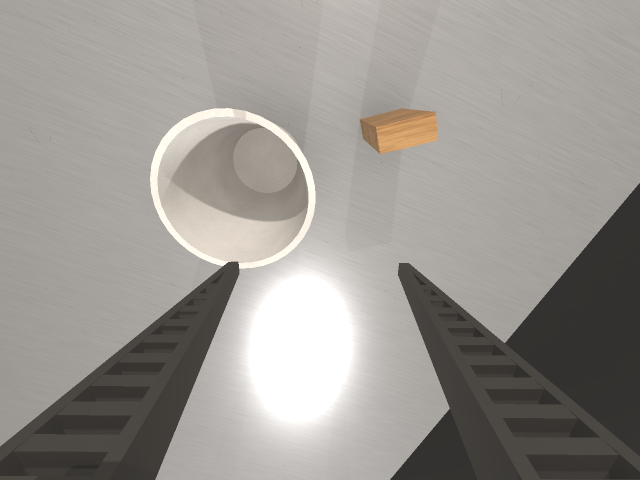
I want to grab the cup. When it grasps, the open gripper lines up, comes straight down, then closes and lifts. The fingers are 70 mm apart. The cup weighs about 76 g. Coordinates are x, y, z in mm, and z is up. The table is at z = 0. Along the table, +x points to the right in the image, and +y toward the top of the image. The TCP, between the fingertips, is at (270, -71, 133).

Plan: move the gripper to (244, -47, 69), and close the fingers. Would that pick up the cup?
Yes.
